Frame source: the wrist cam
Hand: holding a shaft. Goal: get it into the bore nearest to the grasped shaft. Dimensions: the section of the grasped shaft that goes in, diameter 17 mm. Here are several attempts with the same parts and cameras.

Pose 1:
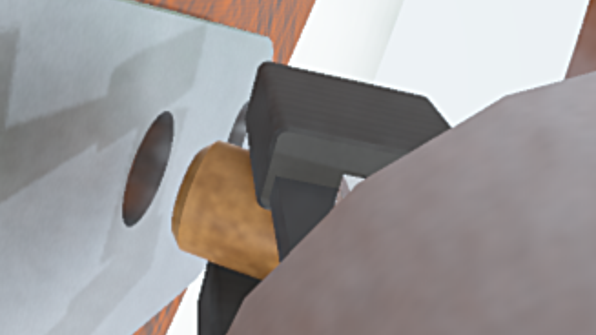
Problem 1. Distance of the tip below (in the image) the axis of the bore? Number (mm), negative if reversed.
1.1
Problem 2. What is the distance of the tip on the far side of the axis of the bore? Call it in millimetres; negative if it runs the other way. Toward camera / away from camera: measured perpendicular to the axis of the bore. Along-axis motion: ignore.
1.6
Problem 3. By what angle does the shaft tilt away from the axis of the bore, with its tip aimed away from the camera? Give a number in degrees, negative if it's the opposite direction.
0
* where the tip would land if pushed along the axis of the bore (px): [149, 177]
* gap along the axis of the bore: 6.4 mm

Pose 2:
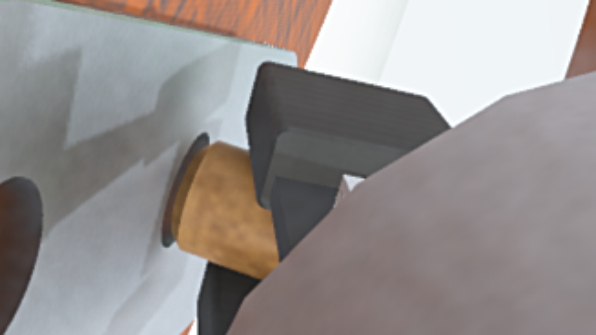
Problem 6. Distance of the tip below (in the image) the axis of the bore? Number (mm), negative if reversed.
0.0
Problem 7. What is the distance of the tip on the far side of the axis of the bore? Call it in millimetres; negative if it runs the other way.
0.0
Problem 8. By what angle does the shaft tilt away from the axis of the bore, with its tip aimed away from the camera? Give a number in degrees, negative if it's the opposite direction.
0
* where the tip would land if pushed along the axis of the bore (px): [186, 190]
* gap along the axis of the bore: 0.5 mm

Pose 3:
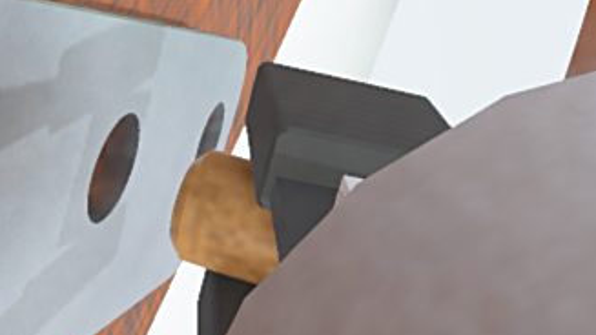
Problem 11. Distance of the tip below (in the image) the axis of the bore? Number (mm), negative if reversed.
1.0
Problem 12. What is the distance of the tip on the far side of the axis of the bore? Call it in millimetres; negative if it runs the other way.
-1.9
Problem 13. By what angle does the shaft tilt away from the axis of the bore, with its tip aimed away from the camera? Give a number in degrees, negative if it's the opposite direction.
1
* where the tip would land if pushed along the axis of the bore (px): [108, 173]
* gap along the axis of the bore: 12.8 mm
